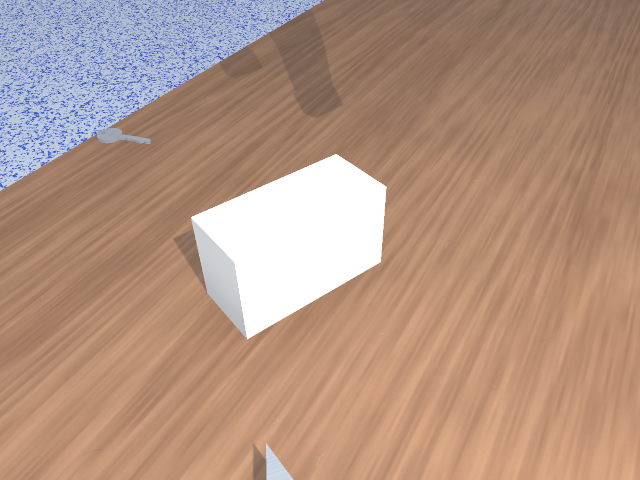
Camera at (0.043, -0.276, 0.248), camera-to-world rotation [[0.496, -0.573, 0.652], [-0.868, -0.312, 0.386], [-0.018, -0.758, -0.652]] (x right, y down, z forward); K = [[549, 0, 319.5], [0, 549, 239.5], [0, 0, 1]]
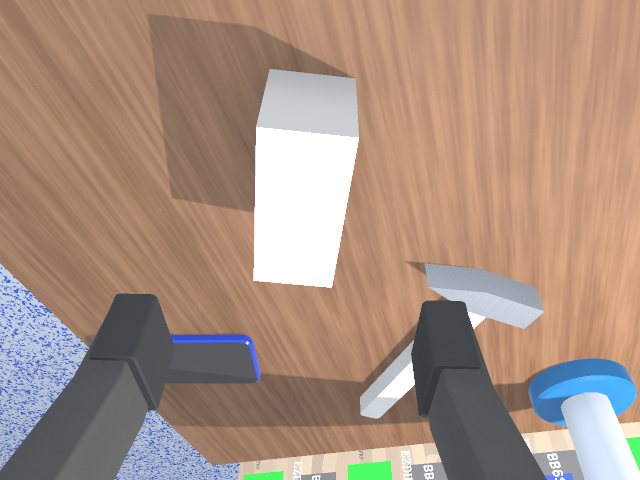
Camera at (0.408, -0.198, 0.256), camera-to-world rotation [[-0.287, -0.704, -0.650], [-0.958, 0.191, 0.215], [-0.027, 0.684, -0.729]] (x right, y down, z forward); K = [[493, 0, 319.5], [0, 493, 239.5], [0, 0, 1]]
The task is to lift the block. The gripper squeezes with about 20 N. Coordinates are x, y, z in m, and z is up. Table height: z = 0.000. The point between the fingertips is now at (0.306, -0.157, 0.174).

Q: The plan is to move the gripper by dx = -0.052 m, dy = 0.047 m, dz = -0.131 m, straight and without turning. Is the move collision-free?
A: No.

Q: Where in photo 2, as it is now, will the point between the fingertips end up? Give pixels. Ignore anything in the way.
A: (258, 203)

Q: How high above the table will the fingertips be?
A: 0.043 m

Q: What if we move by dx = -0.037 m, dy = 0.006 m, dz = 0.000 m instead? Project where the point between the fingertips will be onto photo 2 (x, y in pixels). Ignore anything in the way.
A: (310, 396)

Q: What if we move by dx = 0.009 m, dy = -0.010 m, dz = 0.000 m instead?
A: (316, 298)

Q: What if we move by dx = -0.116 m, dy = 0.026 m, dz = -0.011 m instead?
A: (321, 467)

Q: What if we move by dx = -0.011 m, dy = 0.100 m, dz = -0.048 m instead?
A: (73, 282)

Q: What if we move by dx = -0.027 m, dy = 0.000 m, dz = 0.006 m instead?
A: (318, 394)

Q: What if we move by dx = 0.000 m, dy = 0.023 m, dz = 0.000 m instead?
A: (212, 339)

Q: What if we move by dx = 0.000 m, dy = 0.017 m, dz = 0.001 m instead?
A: (233, 337)

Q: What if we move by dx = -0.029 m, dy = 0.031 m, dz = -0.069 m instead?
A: (257, 246)
